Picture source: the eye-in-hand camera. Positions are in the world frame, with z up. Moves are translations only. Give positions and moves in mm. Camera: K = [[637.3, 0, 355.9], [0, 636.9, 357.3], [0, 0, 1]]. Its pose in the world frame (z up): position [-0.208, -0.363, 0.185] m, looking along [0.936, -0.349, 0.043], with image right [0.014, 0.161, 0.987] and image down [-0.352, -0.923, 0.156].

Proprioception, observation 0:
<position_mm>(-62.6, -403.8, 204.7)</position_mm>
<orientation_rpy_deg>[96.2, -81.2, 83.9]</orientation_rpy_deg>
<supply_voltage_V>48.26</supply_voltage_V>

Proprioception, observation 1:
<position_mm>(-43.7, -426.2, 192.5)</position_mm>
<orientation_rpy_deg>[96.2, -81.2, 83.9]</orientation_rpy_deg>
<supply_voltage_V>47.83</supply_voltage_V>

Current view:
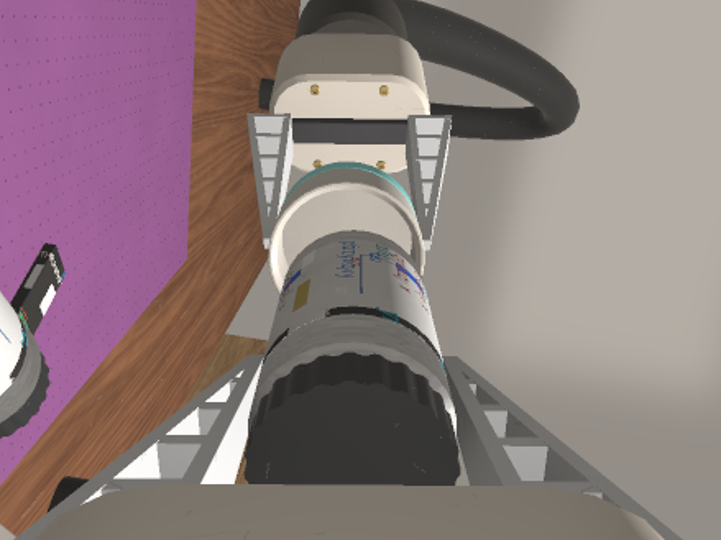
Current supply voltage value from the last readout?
47.83 V
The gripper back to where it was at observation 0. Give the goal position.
(-62.6, -403.8, 204.7)
